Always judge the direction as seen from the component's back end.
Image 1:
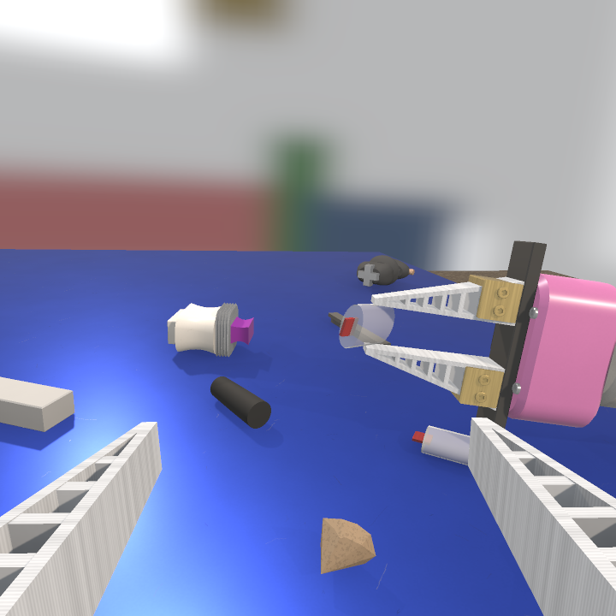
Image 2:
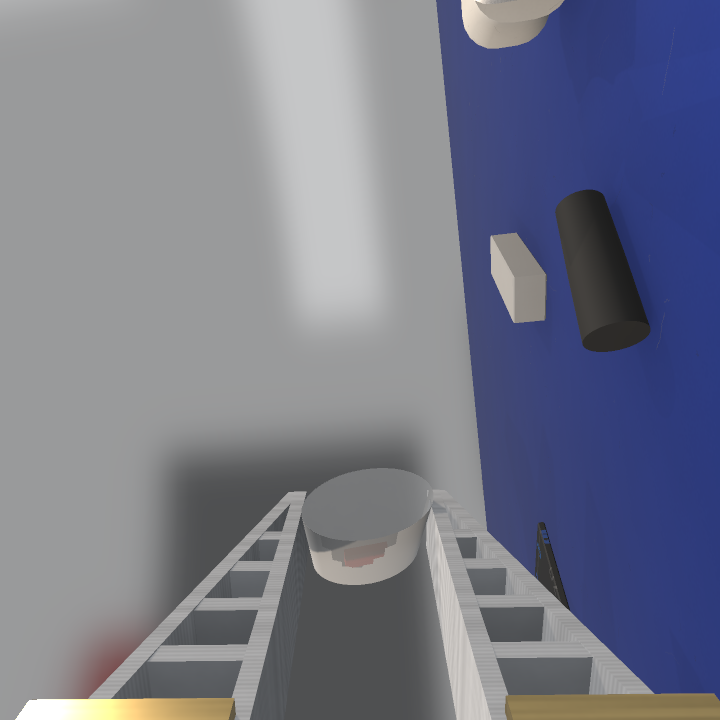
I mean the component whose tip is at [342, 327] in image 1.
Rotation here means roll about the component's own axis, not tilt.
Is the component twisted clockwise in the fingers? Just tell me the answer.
no
